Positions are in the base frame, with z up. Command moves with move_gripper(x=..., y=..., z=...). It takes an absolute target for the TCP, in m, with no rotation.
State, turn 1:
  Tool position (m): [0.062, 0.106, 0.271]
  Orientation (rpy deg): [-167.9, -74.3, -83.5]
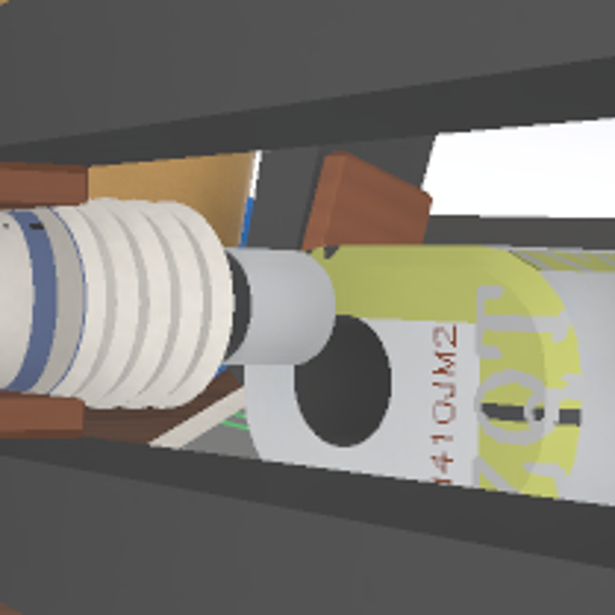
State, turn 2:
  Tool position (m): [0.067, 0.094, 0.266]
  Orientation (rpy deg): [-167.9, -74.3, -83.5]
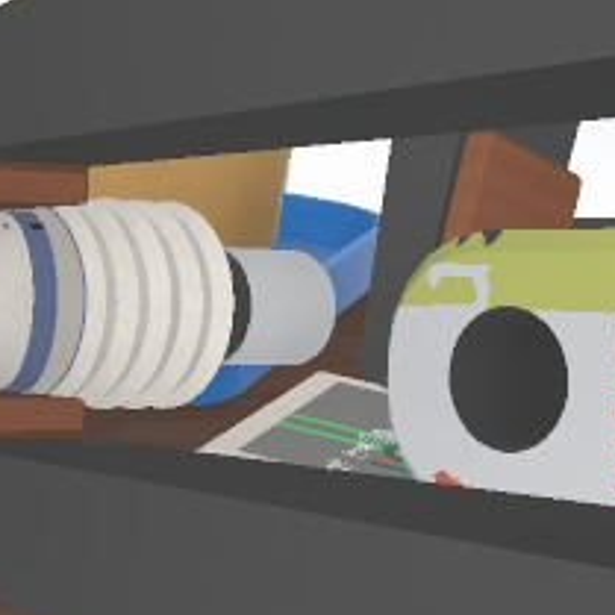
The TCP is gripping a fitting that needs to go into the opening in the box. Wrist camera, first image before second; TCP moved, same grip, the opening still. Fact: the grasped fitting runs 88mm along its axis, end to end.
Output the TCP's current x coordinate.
0.067 m
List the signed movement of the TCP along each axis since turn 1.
[0.005, -0.012, -0.005]
